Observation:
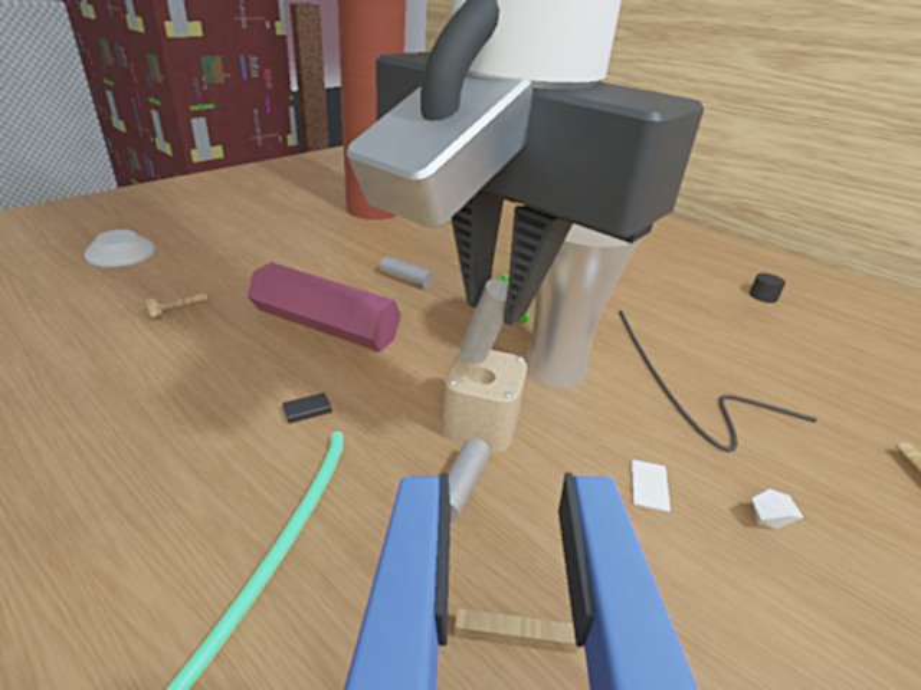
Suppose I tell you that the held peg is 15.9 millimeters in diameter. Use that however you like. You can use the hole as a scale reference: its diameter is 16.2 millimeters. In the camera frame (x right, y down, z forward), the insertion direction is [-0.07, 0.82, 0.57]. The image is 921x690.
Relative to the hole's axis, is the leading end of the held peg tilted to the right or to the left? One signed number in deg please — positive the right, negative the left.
-13
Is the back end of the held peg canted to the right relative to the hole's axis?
Yes
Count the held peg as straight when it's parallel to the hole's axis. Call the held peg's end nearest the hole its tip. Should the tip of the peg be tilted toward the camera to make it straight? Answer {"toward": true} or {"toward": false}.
{"toward": true}
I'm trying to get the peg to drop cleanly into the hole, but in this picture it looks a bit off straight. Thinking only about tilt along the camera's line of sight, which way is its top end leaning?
Toward the camera
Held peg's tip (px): [473, 352]
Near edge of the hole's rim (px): [480, 384]
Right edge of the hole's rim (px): [495, 377]
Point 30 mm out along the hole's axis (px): [487, 332]
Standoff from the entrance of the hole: 17.2 mm
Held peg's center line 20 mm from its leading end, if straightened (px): [476, 322]
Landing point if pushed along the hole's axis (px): [470, 376]
